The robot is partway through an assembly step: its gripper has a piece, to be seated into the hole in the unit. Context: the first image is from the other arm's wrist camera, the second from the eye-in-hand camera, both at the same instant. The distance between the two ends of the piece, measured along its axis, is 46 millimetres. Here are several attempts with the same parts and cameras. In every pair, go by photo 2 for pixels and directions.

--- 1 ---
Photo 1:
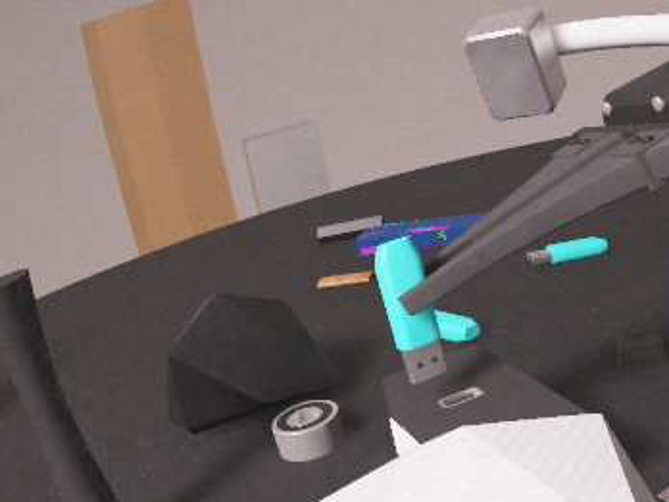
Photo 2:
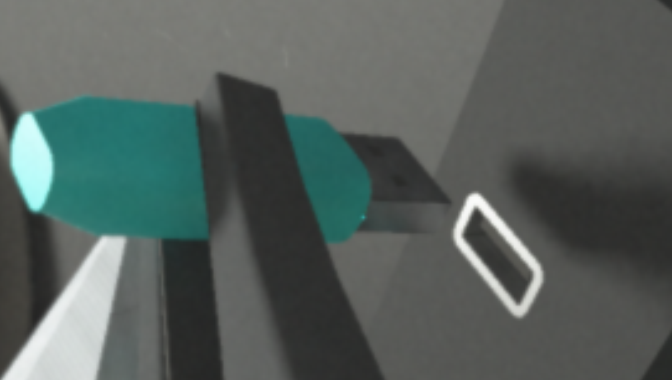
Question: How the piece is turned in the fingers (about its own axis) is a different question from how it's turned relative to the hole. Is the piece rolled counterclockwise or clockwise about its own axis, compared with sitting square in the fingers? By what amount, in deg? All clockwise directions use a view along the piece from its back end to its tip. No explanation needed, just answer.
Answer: Counterclockwise, 5°

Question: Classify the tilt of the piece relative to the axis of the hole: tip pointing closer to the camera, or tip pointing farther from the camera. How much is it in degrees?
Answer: Farther, 5°

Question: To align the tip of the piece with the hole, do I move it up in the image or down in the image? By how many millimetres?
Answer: Down, 9 mm

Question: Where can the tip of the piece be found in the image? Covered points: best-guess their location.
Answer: [417, 184]

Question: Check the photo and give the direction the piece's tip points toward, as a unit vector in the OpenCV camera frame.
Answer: [0.90, 0.05, 0.44]

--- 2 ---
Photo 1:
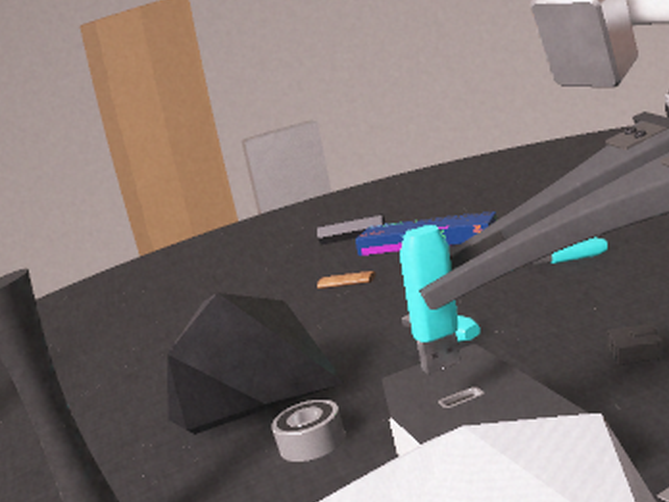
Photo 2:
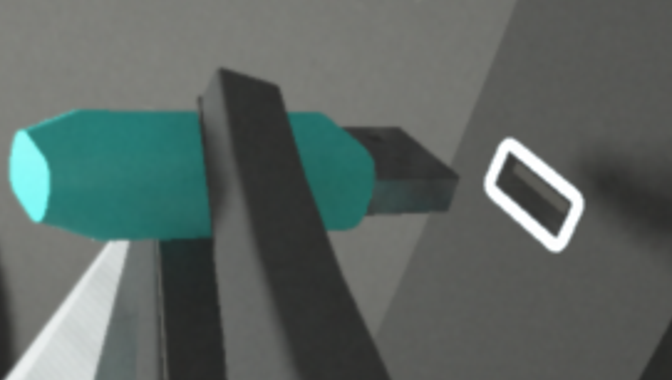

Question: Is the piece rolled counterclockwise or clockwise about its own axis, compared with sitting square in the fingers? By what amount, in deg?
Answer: Counterclockwise, 15°

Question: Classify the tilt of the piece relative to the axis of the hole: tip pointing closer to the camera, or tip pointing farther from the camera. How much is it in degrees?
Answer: Closer, 2°

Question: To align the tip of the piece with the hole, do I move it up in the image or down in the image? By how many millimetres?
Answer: Down, 2 mm

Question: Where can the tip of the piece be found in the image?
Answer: [423, 168]

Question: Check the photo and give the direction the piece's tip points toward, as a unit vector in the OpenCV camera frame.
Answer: [0.91, -0.02, 0.40]

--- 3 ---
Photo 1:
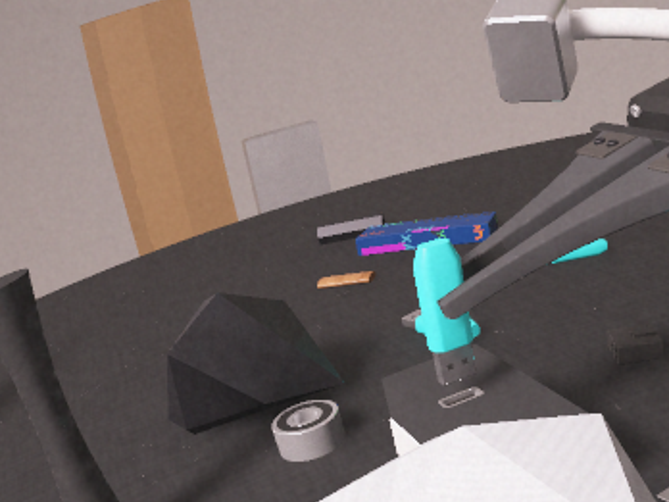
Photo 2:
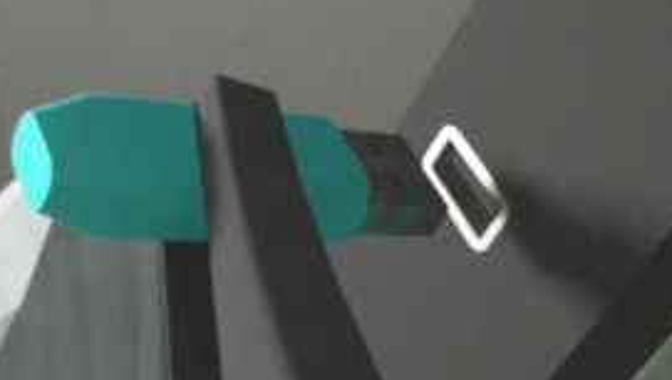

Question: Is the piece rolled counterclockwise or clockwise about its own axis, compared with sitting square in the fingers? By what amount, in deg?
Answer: 0°

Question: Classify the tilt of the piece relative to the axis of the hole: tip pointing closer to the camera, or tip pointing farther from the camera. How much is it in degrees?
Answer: 0°

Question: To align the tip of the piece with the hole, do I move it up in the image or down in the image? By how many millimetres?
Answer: 0 mm

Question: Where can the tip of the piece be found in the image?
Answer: [417, 184]

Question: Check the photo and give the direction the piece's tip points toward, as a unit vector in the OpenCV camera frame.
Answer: [0.90, 0.05, 0.44]

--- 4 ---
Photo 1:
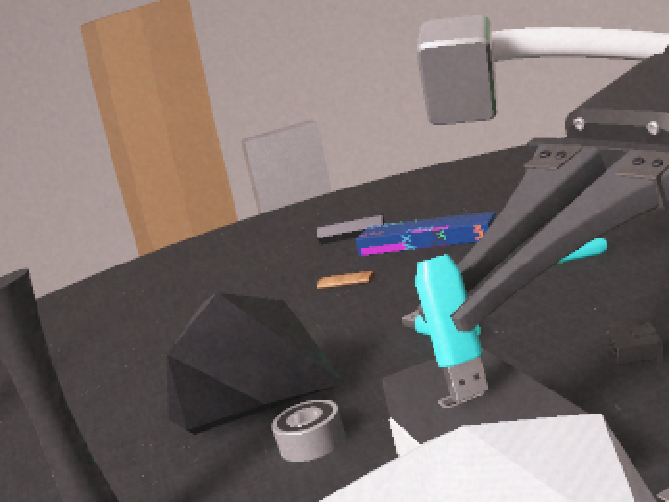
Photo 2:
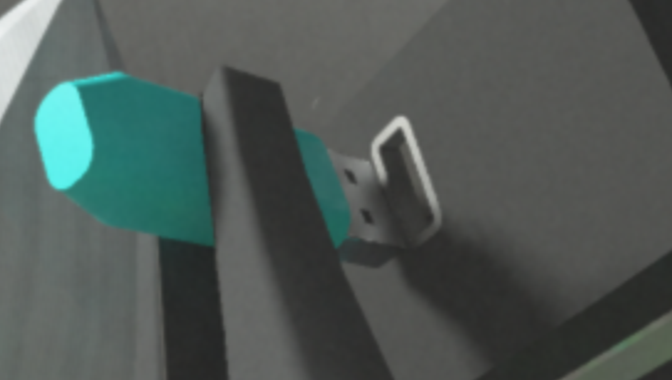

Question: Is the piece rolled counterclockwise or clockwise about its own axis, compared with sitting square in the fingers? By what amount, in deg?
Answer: Clockwise, 13°

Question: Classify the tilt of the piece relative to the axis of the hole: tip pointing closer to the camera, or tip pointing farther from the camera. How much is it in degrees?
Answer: Farther, 14°

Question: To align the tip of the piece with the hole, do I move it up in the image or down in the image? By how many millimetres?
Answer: Up, 4 mm

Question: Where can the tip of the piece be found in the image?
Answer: [374, 215]

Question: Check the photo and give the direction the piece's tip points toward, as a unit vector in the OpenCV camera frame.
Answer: [0.76, 0.17, 0.63]

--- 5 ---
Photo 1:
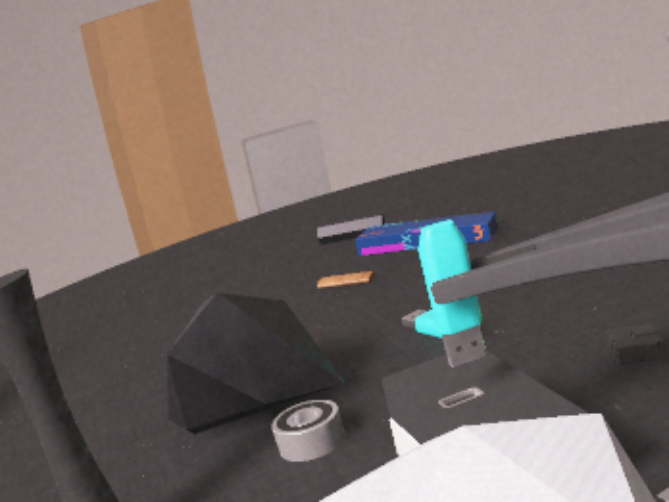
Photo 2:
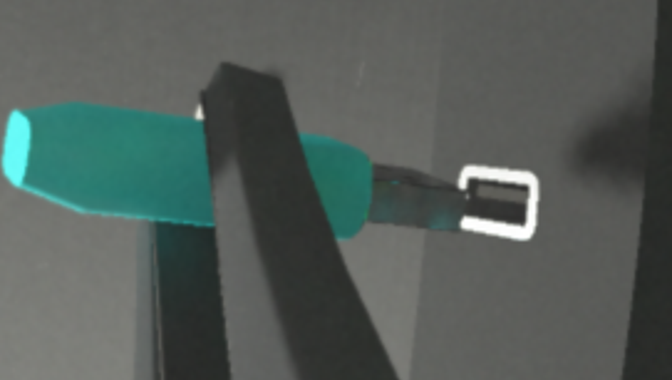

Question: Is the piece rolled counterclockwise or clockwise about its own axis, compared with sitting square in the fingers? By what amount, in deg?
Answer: Counterclockwise, 30°

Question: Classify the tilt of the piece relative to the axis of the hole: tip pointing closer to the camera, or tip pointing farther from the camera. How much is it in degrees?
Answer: Closer, 2°

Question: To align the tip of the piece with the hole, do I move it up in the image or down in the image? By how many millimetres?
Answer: 0 mm

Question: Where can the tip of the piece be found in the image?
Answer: [436, 199]

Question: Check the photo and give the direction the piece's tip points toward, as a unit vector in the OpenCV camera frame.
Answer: [0.95, 0.11, 0.28]

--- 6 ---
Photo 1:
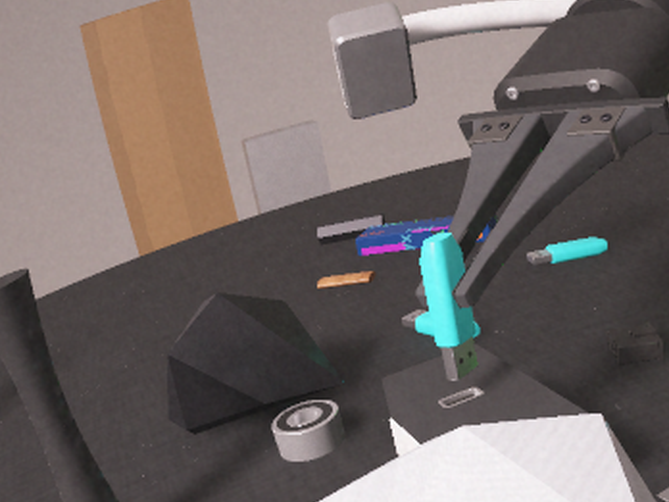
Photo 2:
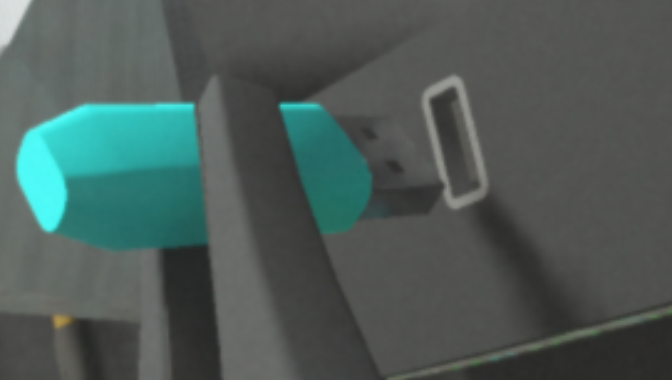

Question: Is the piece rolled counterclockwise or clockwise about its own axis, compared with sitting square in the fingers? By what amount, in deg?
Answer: 0°

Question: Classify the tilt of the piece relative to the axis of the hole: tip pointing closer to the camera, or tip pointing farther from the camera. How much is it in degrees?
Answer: Farther, 2°

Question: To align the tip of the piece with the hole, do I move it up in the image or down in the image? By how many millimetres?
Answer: Up, 2 mm

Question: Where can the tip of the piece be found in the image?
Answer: [409, 163]

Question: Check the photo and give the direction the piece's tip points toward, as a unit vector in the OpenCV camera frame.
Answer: [0.87, -0.04, 0.49]
